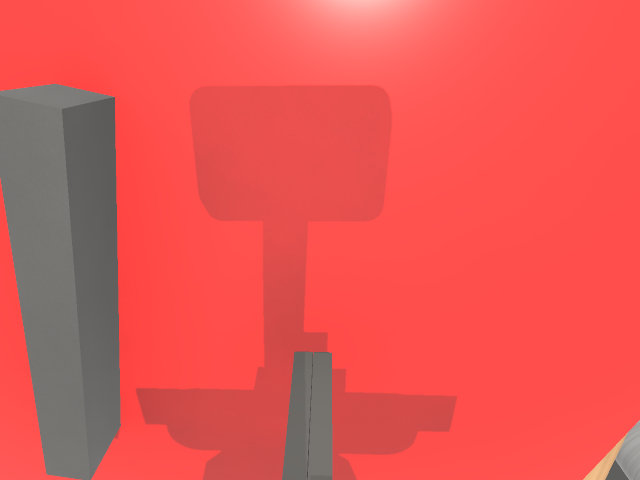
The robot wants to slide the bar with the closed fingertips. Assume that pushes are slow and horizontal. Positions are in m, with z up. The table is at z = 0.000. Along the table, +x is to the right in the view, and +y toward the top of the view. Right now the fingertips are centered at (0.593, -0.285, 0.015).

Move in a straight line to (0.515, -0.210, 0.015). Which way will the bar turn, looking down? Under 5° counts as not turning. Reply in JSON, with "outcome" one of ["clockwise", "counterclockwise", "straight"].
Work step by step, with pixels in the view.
The push goes from (313, 360) to (21, 147).
In the view, it goes mostly left.
The center of mass is at (75, 313). Projected to the push's height, it's at (71, 317).
The push's line passes above the center of mass.
Pushing left, above the center of mass, turns it counterclockwise.
Answer: {"outcome": "counterclockwise"}

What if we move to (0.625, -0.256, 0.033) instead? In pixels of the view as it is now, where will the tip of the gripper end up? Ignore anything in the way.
(428, 330)

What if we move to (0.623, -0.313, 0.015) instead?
(391, 418)
